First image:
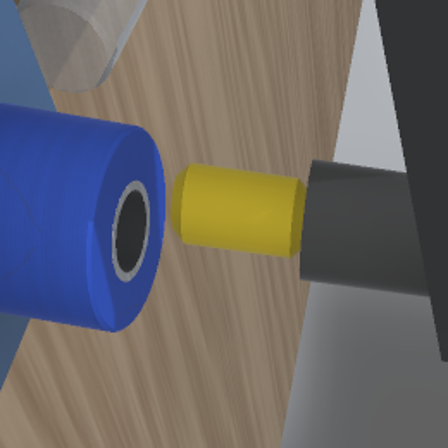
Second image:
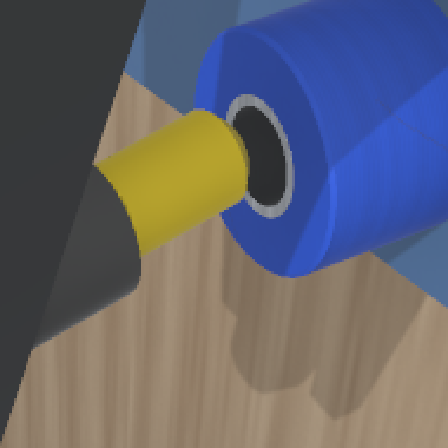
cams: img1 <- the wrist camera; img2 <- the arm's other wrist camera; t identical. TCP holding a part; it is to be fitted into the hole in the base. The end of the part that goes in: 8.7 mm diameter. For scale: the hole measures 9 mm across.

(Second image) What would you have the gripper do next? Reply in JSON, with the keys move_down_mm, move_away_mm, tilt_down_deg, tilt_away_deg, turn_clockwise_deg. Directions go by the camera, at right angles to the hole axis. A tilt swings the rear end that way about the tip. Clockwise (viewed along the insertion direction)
{"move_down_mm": 1.4, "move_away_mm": 3.9, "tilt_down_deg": -8, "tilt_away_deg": 2, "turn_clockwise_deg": 0}

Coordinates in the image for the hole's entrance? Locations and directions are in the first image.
[131, 231]

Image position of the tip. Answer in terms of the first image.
[176, 201]

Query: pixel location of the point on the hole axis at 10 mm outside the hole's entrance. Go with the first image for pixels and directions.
[220, 247]

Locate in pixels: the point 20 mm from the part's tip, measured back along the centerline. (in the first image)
[362, 227]

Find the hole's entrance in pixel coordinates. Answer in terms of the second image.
[258, 156]

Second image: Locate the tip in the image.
[226, 150]

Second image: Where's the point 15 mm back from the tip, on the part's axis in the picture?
[84, 229]

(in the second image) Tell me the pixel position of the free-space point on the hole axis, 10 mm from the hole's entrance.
[160, 191]

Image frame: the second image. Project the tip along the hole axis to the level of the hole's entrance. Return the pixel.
[275, 133]

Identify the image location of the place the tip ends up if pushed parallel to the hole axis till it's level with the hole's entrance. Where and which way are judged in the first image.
[131, 194]

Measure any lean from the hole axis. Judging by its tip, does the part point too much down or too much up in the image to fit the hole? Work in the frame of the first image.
down

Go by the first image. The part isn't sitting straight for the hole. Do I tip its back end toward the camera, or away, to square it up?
Toward

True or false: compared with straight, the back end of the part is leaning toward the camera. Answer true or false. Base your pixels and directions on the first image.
false
